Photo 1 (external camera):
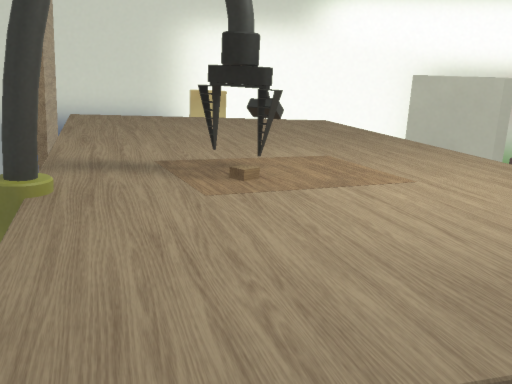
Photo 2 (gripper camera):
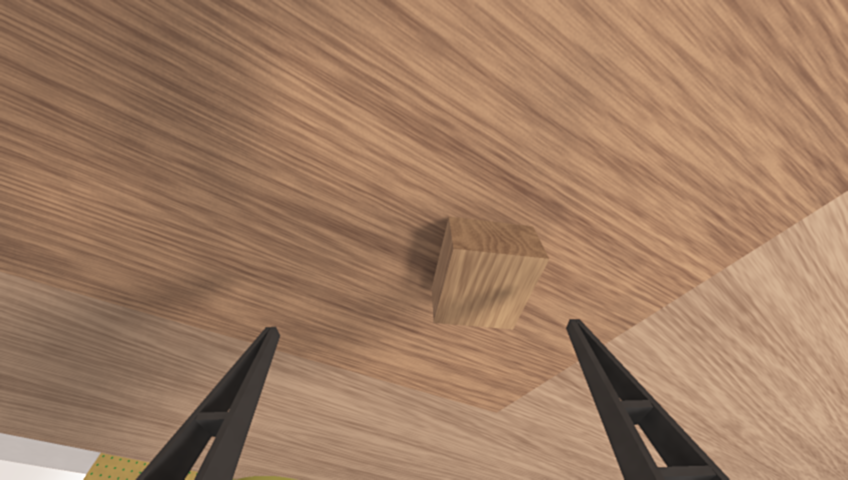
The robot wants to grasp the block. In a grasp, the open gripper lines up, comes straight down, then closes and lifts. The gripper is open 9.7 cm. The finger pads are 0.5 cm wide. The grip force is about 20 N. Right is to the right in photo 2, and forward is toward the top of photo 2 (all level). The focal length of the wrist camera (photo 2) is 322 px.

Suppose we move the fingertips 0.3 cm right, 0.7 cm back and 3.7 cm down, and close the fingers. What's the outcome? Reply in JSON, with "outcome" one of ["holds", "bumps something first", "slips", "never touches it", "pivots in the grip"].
{"outcome": "holds"}
